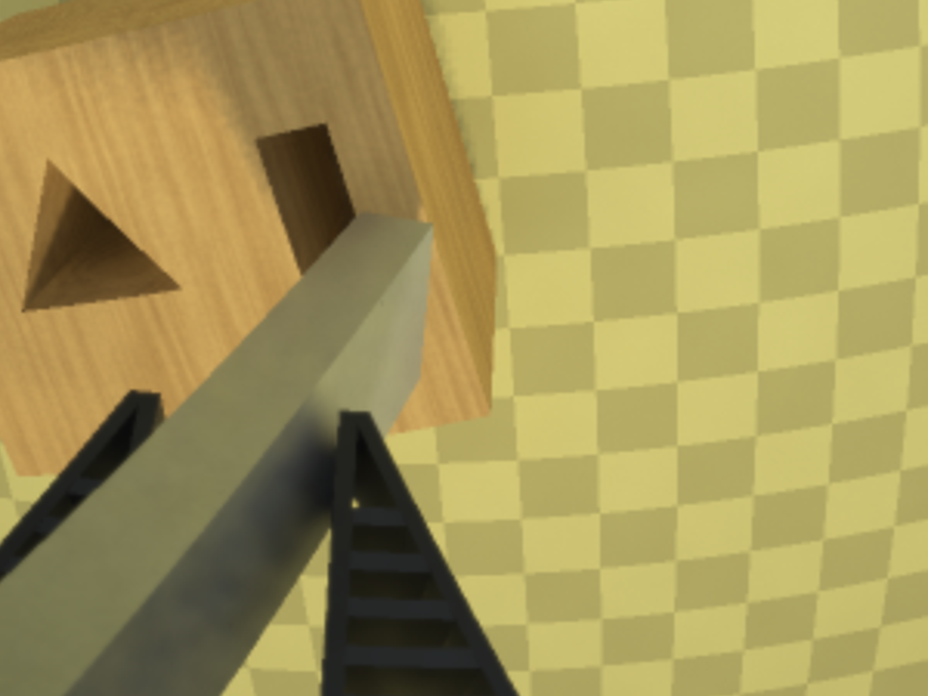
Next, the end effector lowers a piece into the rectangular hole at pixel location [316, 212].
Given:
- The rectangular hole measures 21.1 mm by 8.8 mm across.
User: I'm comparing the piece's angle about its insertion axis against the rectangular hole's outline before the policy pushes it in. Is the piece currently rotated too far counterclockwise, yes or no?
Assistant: No.
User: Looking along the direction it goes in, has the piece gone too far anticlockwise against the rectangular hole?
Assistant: No
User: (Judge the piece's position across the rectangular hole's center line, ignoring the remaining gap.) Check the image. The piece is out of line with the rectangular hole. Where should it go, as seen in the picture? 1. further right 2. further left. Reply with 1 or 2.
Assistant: 2
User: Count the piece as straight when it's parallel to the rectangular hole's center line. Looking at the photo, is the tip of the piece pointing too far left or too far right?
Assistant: It's pointing too far right.
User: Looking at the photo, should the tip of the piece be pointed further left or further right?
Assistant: It should be pointed further left.
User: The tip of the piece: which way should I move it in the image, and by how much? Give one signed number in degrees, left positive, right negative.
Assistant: 11°
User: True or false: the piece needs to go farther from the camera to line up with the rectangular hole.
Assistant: False
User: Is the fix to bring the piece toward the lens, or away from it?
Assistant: Toward the lens, 5 mm.
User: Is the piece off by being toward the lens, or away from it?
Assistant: Away from the lens, 5 mm.
